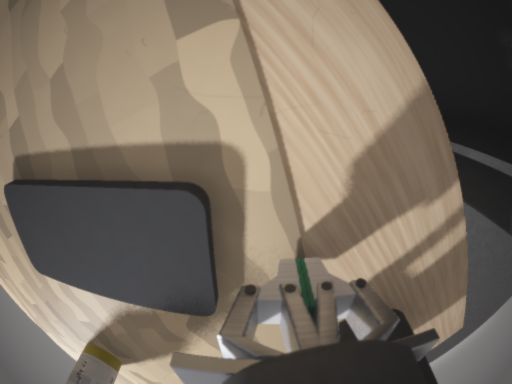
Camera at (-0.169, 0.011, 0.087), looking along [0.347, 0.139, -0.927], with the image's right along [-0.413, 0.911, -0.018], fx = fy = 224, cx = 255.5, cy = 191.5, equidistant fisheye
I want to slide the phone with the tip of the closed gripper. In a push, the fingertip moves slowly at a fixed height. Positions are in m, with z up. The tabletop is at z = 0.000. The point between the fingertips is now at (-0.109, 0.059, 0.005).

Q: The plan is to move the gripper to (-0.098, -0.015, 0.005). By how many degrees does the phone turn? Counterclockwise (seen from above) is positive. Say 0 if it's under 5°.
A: 8

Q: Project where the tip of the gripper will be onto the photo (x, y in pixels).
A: (148, 231)

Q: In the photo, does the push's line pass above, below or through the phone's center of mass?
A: Above it
